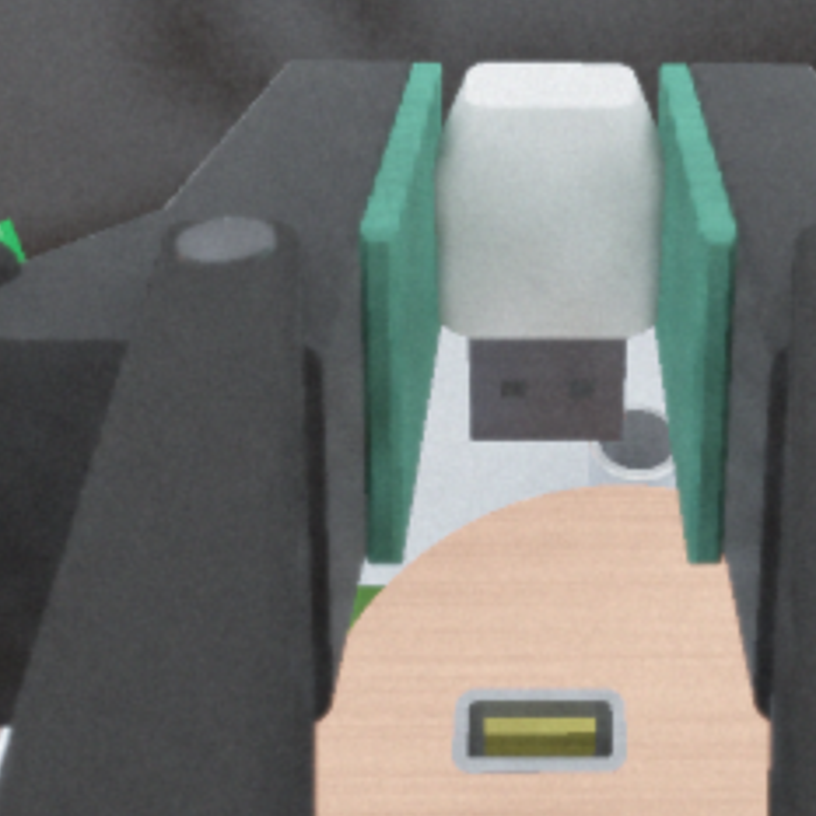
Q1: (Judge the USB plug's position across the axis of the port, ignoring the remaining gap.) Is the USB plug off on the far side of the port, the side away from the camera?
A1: Yes
